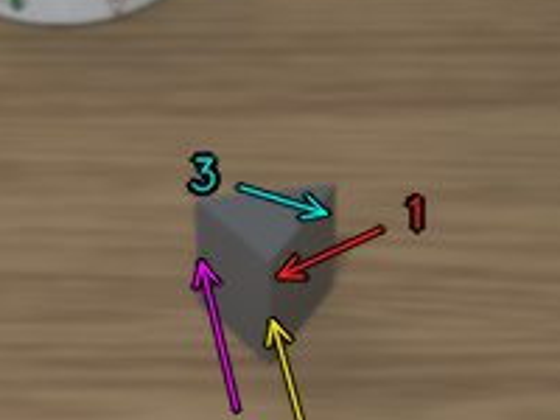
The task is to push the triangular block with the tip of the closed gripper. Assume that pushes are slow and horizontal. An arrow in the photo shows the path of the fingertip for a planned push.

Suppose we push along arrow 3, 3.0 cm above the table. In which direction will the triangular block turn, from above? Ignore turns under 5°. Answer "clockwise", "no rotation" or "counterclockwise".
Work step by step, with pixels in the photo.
The push goes from (239, 187) to (325, 213).
In the photo, it goes mostly right.
The center of mass is at (267, 267). Projected to the push's height, it's at (267, 239).
The push's line passes above the center of mass.
Pushing right, above the center of mass, turns it clockwise.
Answer: clockwise
